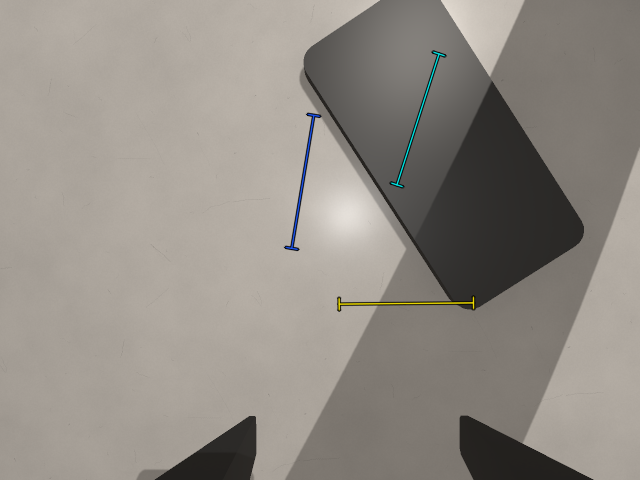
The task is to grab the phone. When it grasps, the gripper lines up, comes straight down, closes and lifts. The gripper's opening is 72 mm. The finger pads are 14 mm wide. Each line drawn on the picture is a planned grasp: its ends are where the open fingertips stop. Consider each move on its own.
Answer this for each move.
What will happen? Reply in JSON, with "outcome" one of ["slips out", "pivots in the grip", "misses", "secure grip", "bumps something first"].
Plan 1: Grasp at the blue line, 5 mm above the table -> {"outcome": "misses"}
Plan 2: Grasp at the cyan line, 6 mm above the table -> {"outcome": "bumps something first"}
